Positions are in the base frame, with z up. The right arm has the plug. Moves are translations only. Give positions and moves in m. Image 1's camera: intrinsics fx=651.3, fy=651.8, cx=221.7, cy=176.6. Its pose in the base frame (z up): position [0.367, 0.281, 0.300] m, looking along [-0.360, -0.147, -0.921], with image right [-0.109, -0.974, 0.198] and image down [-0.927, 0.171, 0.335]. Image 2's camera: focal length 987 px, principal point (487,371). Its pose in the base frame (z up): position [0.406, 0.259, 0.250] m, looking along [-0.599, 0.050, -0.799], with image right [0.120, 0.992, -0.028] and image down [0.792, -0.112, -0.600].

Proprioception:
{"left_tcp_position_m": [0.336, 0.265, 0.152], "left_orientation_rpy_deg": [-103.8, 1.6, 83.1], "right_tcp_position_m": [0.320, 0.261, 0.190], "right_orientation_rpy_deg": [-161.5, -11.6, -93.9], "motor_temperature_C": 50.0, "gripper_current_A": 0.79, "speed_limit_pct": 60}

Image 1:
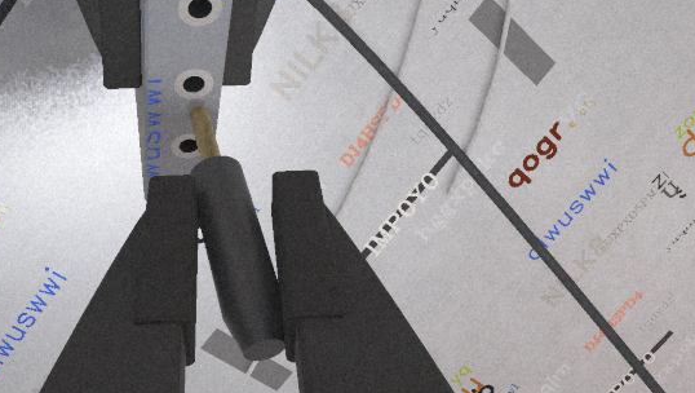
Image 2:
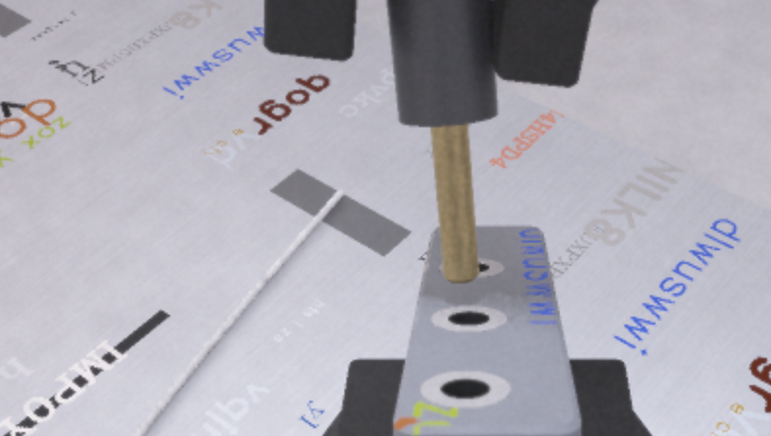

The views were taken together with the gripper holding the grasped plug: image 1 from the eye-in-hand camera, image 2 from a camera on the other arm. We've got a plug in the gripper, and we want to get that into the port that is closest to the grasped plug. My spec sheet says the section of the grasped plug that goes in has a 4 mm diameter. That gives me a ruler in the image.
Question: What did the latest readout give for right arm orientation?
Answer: [-161.5, -11.6, -93.9]
